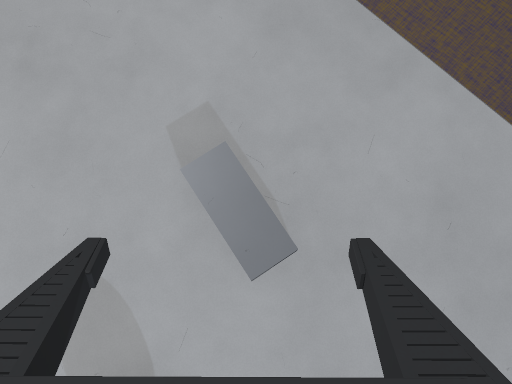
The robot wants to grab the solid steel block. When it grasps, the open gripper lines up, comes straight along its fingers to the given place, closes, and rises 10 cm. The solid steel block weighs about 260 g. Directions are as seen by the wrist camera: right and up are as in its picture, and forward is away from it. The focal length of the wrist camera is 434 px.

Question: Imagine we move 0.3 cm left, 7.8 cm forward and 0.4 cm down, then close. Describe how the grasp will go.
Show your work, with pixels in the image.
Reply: Open fingertips: (155, 235) and (309, 235)
Their height above the table: 2.5 cm
Way in: clear.
Between the pads: nothing. They close 0.9 cm to the side of it.
Answer: The fingers miss it, and close on air.

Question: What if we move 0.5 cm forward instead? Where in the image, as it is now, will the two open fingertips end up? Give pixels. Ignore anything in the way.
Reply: (114, 243) and (345, 244)

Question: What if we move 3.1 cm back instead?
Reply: (66, 261) and (376, 262)

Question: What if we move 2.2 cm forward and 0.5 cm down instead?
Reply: (128, 252) and (336, 253)

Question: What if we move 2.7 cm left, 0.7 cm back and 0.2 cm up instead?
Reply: (14, 242) and (266, 242)

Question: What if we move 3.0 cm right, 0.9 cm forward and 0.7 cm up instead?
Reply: (205, 221) and (432, 221)

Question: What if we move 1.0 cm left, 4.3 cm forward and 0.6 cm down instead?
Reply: (120, 248) and (304, 249)

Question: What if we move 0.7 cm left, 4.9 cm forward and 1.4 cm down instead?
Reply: (130, 264) and (308, 264)

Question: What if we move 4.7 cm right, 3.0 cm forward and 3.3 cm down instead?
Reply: (254, 321) and (452, 322)
